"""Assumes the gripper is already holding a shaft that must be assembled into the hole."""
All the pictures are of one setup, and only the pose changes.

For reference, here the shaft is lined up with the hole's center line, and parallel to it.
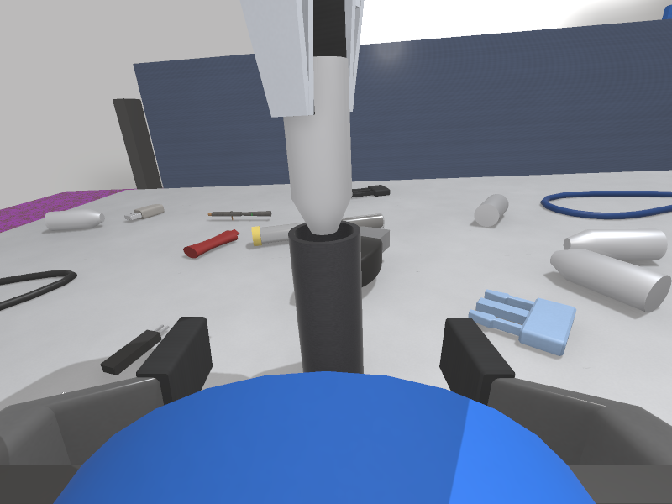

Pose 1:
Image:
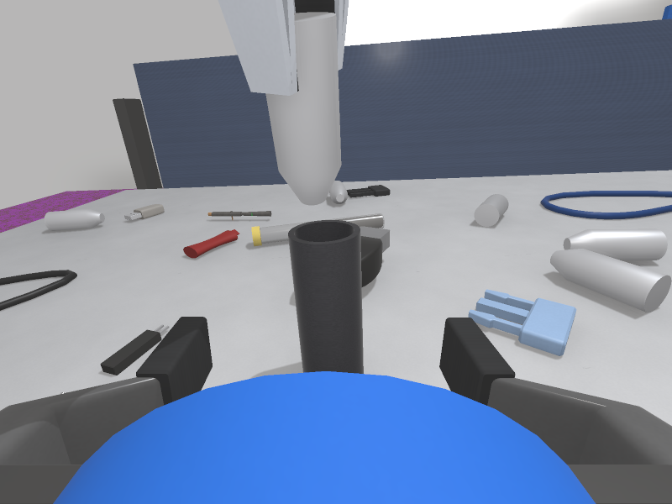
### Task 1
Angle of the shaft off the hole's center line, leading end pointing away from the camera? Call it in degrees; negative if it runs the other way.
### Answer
17.2
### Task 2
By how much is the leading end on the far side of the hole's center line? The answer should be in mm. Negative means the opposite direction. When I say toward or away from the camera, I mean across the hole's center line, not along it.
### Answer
3.3

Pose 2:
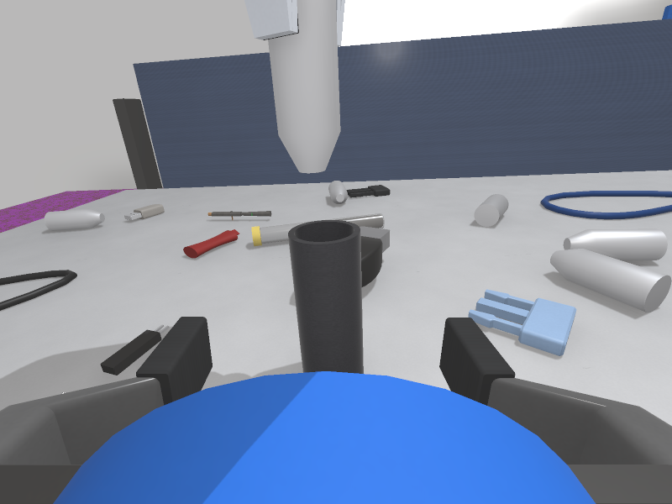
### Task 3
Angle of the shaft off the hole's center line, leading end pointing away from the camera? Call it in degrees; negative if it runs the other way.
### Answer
1.9
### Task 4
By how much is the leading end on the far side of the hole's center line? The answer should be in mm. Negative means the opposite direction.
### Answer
5.8

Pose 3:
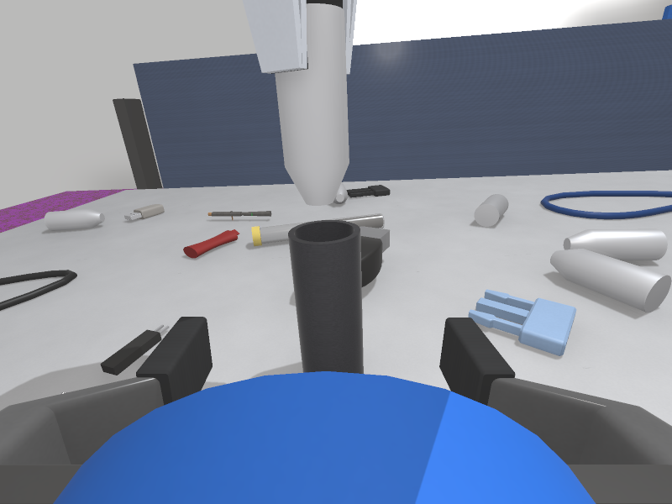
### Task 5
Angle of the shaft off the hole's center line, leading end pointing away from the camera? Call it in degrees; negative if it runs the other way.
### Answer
0.0
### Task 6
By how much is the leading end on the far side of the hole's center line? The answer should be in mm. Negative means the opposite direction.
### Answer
-2.7

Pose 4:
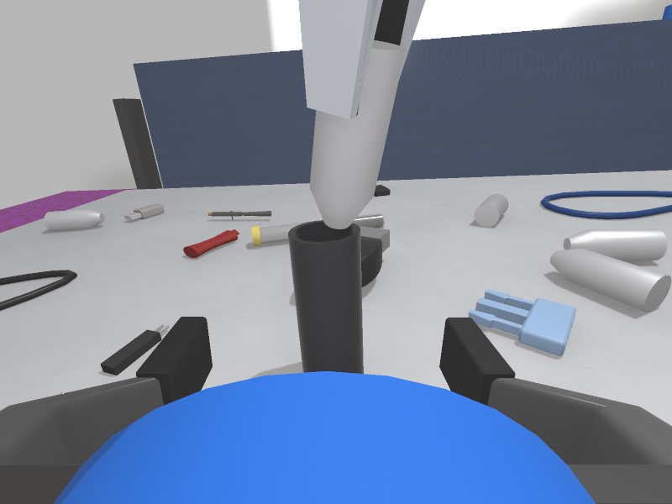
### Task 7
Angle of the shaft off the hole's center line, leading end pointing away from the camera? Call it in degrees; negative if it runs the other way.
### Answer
14.9
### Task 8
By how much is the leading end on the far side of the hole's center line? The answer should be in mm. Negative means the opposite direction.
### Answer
-3.0

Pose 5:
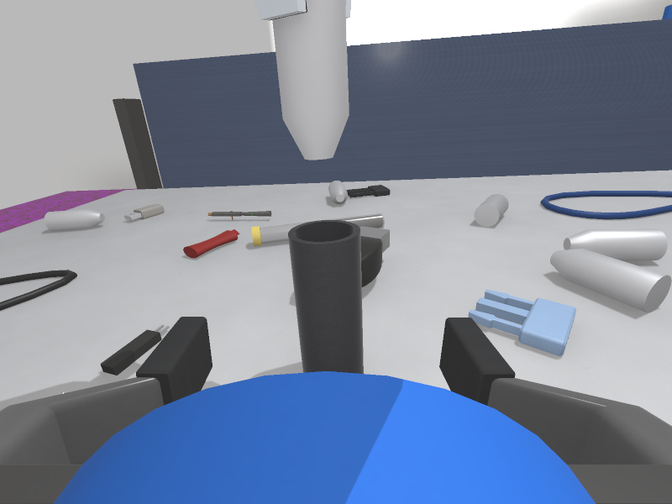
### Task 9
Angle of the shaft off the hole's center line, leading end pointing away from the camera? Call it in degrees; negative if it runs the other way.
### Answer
0.0
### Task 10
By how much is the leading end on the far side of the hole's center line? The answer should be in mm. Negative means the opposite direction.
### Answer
-0.3

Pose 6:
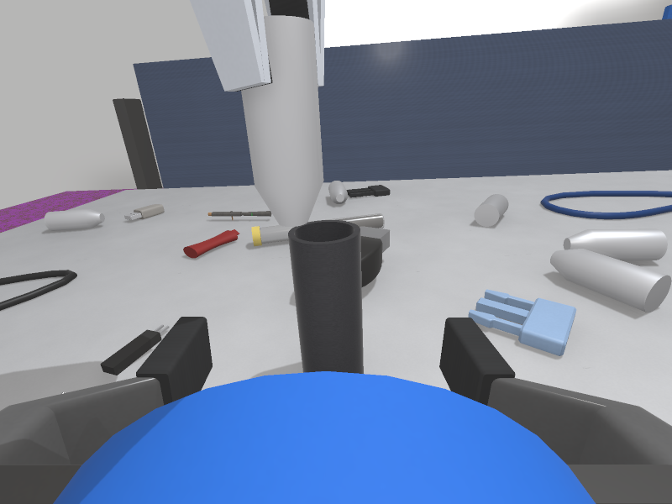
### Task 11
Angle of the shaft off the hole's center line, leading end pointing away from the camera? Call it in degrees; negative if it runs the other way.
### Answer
0.0
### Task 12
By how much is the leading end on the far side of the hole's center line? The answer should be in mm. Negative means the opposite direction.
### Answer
-10.0
